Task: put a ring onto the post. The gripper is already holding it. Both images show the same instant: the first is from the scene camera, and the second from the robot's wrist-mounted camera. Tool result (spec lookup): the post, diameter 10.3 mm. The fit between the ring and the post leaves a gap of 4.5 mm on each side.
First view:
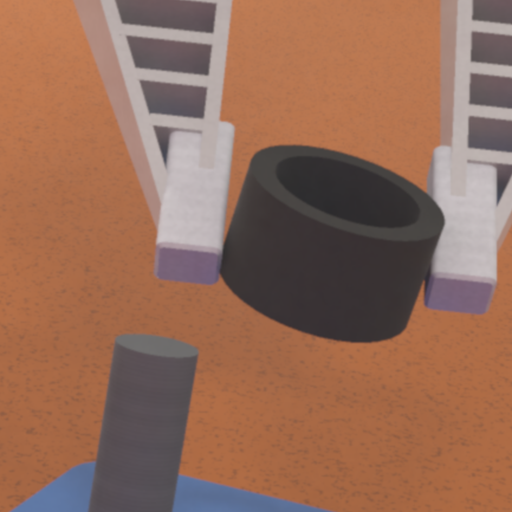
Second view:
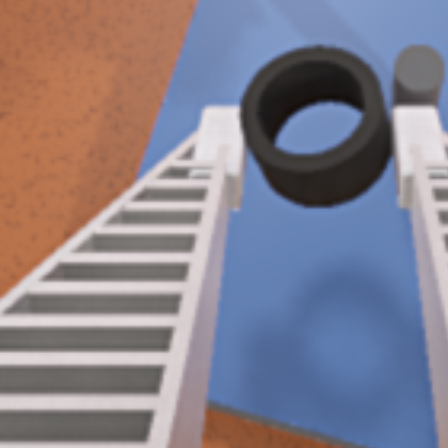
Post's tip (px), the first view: (157, 345)
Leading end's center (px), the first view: (312, 292)
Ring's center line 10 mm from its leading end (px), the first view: (336, 224)
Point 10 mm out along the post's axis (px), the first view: (169, 265)
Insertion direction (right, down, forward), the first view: [-0.16, 0.97, 0.20]
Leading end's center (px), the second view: (325, 146)
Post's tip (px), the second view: (419, 67)
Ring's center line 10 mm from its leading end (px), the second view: (315, 119)
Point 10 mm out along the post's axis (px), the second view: (422, 49)
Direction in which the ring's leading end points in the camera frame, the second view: [0.18, 0.56, 0.81]
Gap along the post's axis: 6.0 mm
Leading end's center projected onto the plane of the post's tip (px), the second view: (326, 155)
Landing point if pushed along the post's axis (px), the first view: (304, 337)

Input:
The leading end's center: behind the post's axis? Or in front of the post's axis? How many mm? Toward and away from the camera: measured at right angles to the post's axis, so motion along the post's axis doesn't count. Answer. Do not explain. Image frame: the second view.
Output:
In front, 18.4 mm

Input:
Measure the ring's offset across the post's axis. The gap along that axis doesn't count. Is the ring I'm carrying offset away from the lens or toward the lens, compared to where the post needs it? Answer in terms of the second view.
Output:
It's offset toward the lens.

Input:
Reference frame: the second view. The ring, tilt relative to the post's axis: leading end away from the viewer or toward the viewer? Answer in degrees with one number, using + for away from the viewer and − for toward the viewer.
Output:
-13

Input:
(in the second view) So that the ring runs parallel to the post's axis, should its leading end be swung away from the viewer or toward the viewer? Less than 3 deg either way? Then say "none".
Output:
Away

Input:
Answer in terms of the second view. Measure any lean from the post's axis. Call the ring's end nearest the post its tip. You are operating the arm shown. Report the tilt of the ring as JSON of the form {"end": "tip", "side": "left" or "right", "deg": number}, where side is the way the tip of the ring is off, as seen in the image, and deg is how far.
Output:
{"end": "tip", "side": "right", "deg": 8}

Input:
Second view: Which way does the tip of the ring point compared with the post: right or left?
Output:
Right

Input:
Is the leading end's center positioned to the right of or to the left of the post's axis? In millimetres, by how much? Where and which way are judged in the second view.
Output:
Left, 18.2 mm

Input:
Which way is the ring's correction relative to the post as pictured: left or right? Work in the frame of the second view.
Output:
Right
